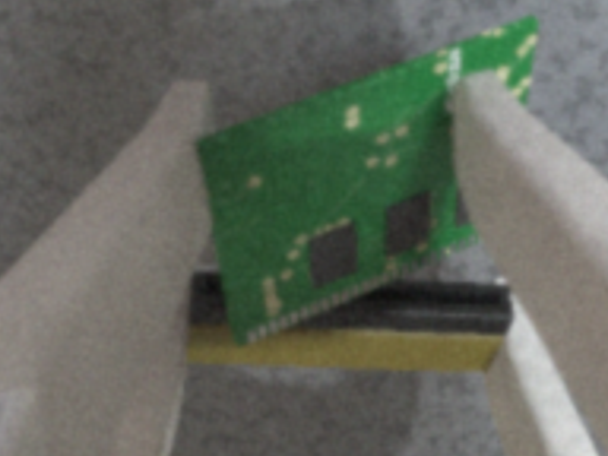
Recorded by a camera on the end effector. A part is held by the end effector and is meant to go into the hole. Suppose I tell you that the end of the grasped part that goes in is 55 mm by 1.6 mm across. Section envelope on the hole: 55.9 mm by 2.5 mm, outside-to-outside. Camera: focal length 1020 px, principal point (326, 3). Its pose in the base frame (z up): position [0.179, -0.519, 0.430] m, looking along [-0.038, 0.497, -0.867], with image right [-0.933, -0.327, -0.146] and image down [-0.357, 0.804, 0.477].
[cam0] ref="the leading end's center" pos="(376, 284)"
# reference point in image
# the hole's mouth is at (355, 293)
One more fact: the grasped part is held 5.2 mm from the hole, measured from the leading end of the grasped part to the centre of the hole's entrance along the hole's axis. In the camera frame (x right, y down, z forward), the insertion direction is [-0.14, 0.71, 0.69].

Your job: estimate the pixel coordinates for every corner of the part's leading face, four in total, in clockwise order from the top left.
(238, 339), (499, 226), (504, 232), (241, 347)
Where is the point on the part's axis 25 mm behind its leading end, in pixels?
(375, 203)
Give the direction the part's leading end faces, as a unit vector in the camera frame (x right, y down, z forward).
[0.04, 0.72, 0.69]
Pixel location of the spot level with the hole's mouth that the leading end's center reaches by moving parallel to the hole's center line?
(371, 298)
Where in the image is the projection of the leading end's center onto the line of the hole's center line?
(359, 278)
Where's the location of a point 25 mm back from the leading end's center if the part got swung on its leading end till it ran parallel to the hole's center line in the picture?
(401, 205)
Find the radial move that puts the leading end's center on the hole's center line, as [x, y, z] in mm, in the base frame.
[3.1, 0.4, -0.3]
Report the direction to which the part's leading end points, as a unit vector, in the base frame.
[-0.32, 0.91, -0.26]
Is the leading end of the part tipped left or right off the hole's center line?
Right
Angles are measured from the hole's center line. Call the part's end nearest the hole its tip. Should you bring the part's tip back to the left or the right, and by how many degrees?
The left, 10°
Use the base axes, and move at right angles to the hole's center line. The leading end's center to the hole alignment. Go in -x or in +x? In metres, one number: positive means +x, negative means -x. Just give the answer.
0.003
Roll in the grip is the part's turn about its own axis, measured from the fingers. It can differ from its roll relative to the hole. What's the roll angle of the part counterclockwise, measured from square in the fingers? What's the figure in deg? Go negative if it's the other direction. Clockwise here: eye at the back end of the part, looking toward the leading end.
23
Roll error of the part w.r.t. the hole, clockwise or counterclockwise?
Counterclockwise
